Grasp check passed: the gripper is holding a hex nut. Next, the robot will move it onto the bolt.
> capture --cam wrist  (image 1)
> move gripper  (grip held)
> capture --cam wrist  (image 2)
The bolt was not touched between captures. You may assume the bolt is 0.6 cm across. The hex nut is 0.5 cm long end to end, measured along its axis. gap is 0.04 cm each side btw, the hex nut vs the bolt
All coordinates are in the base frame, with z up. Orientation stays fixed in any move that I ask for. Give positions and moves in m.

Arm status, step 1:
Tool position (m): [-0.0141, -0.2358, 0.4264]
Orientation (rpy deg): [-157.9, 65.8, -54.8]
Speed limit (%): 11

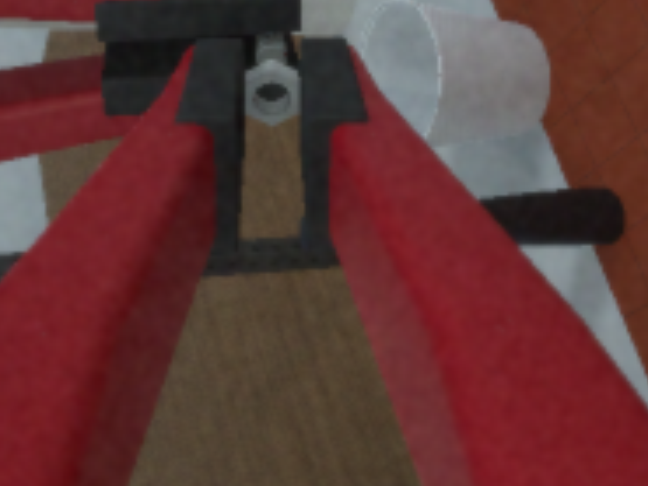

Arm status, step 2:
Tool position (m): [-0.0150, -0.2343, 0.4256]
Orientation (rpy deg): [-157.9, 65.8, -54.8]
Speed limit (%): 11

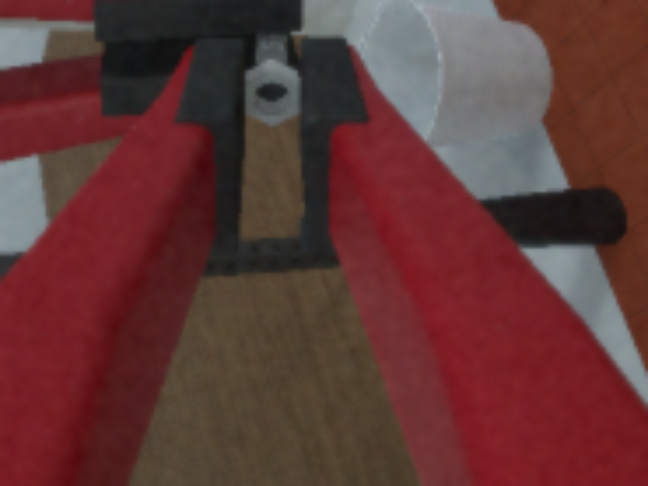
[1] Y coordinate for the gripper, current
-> -0.2343 m

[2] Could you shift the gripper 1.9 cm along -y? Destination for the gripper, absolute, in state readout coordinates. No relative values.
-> [-0.0150, -0.2533, 0.4256]

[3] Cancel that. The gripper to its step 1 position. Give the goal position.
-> [-0.0141, -0.2358, 0.4264]
